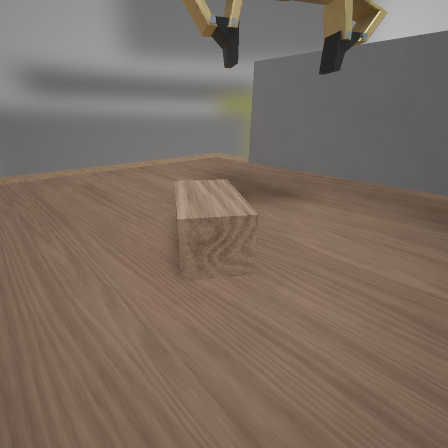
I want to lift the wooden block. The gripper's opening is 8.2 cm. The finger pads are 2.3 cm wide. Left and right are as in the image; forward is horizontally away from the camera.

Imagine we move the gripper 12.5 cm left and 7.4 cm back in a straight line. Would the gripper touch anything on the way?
No.
